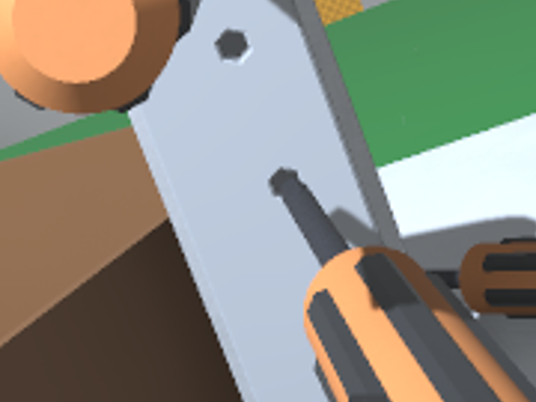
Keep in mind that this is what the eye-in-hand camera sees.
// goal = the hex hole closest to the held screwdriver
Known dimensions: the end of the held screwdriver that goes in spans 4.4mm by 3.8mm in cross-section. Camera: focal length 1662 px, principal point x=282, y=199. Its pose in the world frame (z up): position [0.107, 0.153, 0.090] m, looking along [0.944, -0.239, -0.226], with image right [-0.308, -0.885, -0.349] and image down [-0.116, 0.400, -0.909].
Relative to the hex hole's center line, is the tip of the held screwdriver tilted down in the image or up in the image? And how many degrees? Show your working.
Tip at x=293, y=190
50 mm back along its center line: x=342, y=268
If it were straight, that would be at x=296, y=286
The difference has a component of 16.5 px up in the image
At about 7.74 px/mm, that's 16.5 / 7.74 = 2.1 mm
Its back end leans asin(2.1 / 50) = 2° that way, so its tip points down in the image
Final answer: 2° down
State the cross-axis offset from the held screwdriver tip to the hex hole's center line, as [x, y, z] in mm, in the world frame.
[0.4, 1.2, -0.3]
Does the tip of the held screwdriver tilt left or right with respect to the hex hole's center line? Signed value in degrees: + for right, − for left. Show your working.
Tip at x=293, y=190
50 mm back along its center line: x=342, y=268
If it were straight, that would be at x=296, y=286
The difference has a component of 46.5 px right
At about 8.07 px/mm, that's 46.5 / 8.07 = 5.8 mm
Its back end leans asin(5.8 / 50) = 7° that way, so its tip points left
Final answer: -7
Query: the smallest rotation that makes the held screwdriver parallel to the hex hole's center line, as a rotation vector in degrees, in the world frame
[0, 0, -7]
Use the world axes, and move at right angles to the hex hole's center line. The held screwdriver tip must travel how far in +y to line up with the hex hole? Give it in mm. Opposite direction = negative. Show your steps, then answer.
Move right ≈ -1.0 mm, along [-0.31, -0.89, -0.35]
Move down in the image ≈ 0.7 mm, along [0.11, 0.33, -0.94]
y: -1.0 × -0.89 + 0.7 × 0.33 = 1.1 mm
Final answer: 1.1
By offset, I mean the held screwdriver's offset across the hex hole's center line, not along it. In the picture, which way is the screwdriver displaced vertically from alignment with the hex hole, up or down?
Up
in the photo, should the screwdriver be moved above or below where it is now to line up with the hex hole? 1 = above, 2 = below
2
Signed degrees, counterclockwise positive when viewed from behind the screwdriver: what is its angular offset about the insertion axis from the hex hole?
-20
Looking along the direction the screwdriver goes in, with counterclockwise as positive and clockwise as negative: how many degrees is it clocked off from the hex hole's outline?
-20°
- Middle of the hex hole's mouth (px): x=286, y=184
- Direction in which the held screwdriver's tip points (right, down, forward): [-0.12, -0.20, 0.97]
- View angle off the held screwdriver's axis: 13°
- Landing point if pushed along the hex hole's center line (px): x=293, y=180
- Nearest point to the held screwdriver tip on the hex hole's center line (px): x=286, y=195
